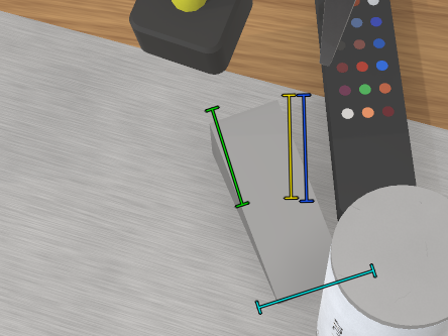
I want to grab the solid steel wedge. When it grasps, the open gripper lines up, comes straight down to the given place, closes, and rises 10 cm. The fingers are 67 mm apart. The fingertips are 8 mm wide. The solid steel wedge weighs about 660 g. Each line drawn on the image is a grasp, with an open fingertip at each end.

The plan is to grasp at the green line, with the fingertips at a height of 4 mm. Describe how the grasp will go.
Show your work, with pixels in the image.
Open fingertips: [212, 109] and [242, 204]
Way in: a finger hits the solid steel wedge at [237, 192].
Answer: A finger hits the solid steel wedge on the way in.
